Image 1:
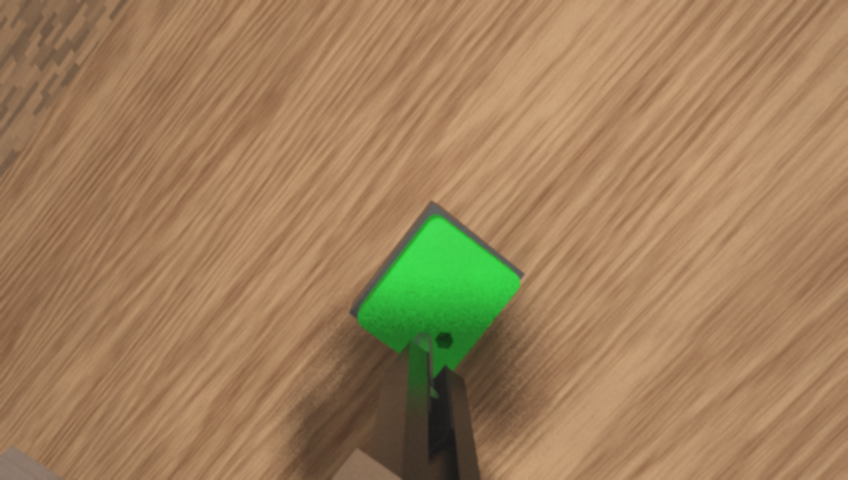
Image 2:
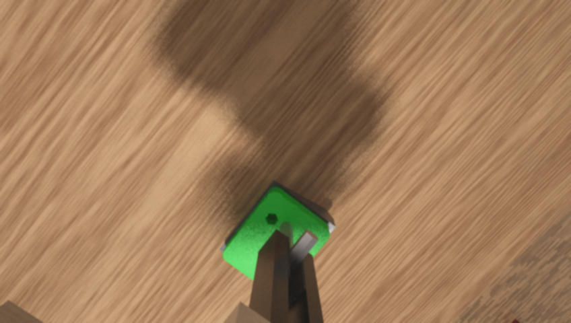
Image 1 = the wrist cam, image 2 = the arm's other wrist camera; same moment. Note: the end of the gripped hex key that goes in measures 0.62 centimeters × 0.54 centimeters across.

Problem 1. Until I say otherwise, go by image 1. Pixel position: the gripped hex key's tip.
(422, 339)
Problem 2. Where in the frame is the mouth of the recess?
(444, 340)
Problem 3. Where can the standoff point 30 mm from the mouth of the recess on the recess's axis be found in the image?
(451, 376)
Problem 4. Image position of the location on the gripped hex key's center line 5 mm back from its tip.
(422, 344)
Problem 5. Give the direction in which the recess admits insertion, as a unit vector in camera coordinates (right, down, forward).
[-0.04, -0.17, 0.98]
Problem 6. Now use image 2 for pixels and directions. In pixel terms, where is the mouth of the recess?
(271, 219)
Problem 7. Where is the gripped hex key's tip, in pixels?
(286, 226)
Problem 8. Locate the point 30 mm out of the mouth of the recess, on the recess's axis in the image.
(266, 241)
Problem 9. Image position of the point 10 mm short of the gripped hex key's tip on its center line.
(286, 233)
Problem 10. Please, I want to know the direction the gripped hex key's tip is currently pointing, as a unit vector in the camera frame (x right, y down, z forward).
[0.00, -0.17, 0.98]
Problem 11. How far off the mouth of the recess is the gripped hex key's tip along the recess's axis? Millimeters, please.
4 mm
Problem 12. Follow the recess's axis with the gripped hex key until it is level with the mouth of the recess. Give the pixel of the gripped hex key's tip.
(286, 223)
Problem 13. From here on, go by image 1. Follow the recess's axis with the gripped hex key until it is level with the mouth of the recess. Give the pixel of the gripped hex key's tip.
(422, 335)
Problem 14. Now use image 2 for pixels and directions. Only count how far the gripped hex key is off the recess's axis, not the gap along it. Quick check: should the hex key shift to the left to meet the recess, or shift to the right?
It should shift to the left.
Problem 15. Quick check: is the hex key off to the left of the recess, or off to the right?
It's off to the right.
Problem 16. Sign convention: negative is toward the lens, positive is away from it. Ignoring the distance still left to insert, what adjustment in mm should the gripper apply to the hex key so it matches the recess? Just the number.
-1
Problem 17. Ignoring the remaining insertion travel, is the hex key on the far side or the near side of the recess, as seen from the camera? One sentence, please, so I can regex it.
It is on the far side.
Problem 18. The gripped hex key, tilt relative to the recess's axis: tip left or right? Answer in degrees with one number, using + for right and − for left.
-2
